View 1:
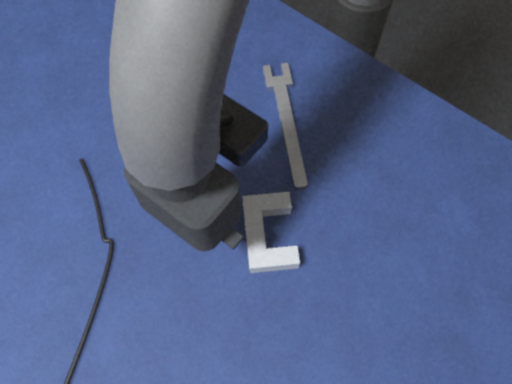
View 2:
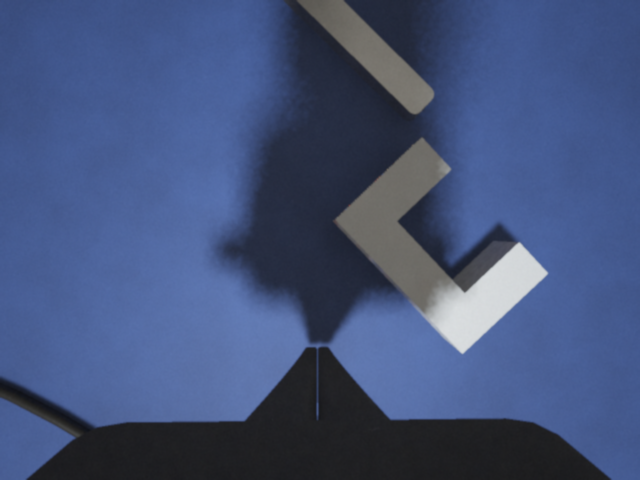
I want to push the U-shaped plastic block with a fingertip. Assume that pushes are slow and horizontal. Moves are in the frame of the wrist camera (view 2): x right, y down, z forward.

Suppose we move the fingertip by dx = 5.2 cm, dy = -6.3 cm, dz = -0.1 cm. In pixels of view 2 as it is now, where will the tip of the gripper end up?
[425, 225]

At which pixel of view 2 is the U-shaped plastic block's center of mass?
[426, 252]

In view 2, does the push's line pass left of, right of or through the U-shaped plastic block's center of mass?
Left of it

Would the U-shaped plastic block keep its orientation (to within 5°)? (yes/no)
no
